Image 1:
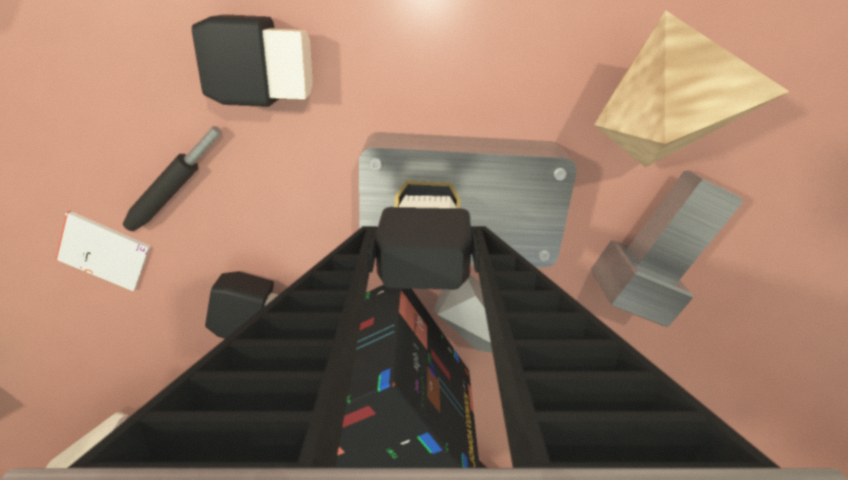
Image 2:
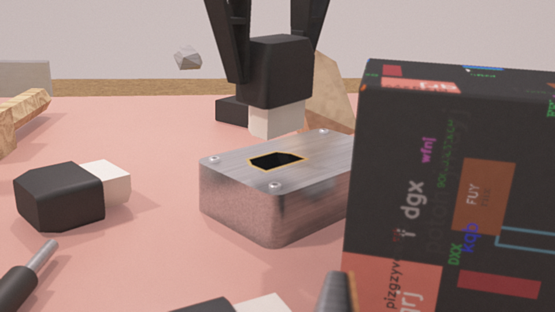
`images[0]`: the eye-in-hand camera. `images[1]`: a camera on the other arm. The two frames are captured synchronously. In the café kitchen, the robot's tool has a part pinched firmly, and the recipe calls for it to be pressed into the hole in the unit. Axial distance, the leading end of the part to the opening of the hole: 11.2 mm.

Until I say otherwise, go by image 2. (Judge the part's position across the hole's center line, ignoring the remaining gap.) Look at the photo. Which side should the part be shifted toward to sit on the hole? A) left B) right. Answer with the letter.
B
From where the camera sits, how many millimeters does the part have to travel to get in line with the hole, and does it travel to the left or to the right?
0.8 mm, to the right
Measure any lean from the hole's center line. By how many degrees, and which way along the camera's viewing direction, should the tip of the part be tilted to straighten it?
3° toward the camera
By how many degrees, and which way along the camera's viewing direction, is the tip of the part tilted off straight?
3° away from the camera
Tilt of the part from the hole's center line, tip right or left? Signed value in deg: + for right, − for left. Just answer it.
0
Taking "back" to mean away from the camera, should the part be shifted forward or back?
forward
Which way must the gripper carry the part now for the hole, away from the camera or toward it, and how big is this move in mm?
Toward the camera, 0.7 mm.
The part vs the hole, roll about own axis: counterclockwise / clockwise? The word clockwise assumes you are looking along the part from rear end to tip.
counterclockwise
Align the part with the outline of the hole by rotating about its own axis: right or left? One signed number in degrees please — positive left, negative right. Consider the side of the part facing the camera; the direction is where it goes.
3
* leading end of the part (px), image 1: (427, 212)
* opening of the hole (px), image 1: (427, 201)
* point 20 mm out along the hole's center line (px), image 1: (427, 227)
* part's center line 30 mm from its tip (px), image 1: (422, 263)
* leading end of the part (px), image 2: (273, 130)
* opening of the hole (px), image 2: (274, 160)
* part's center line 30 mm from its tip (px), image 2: (276, 46)
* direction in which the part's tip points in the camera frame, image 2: [-0.04, 0.92, 0.38]
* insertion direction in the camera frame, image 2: [-0.04, 0.94, 0.33]
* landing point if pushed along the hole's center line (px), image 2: (272, 159)
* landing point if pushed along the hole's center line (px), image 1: (427, 199)
